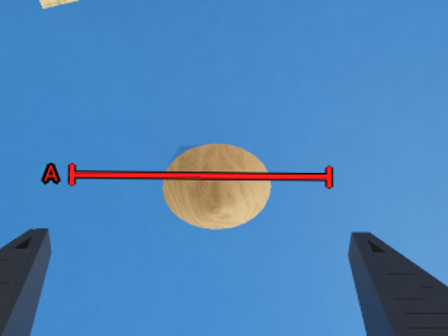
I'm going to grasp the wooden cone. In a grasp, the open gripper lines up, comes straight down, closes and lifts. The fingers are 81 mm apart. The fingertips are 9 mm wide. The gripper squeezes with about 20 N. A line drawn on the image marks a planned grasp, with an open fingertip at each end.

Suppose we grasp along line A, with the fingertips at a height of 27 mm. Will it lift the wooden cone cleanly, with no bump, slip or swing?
No
